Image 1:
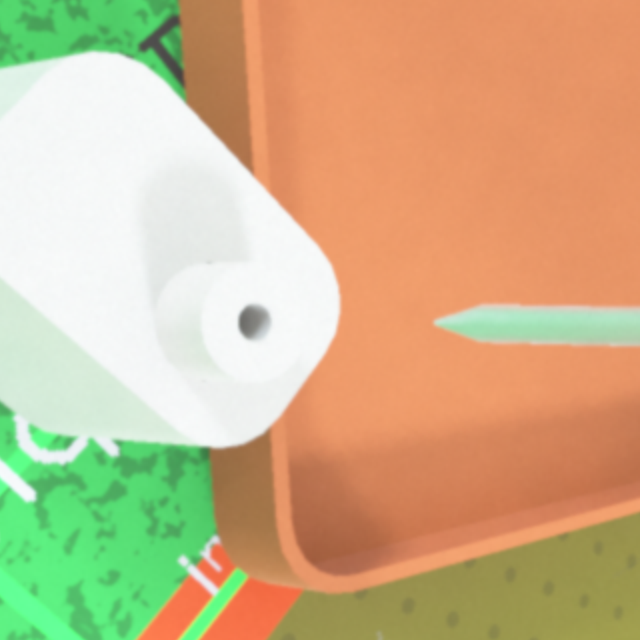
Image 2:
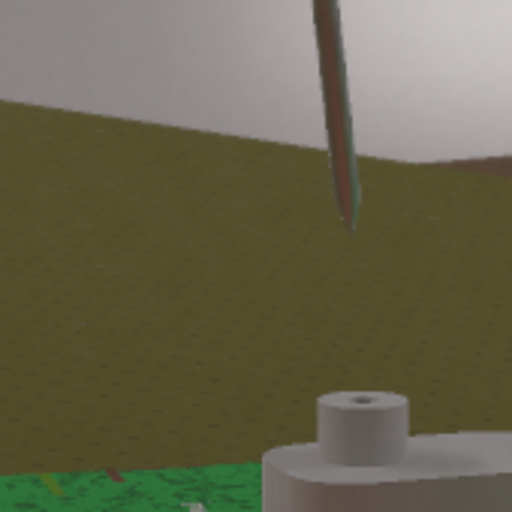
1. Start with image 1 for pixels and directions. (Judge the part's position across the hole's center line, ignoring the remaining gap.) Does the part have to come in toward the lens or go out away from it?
in
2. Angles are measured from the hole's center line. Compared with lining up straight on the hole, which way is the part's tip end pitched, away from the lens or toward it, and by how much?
Toward the lens, 12°
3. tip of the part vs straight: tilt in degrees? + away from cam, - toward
-12°
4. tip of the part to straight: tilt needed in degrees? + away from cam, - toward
+12°
